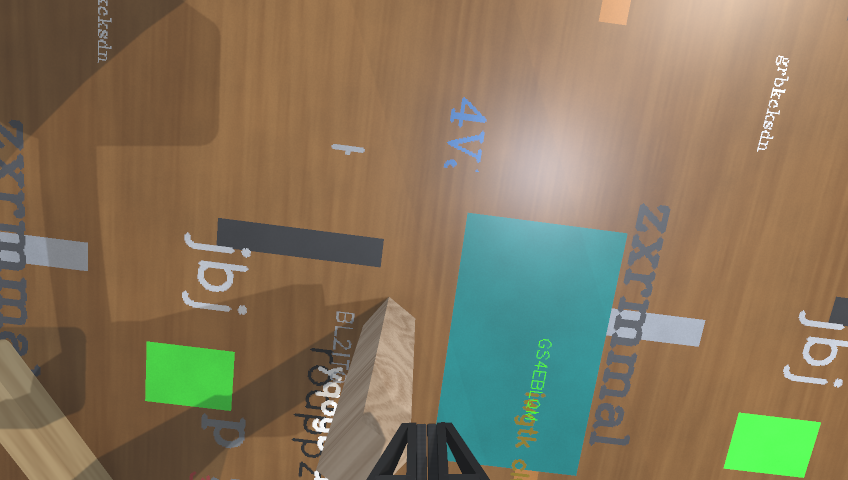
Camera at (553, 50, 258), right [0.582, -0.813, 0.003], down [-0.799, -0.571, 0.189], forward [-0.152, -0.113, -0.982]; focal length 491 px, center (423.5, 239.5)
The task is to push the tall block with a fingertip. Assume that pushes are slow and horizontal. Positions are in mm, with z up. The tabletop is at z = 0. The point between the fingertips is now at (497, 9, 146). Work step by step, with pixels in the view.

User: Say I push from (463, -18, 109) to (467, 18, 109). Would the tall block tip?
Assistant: Center of mass: (379, 372)
Path: (432, 479) to (349, 415)
The push is 109 mm up, and the edge of the base is 10 mm past the center of mass.
Tipping takes table friction over about 0.1, and most tables have more.
Answer: Yes.
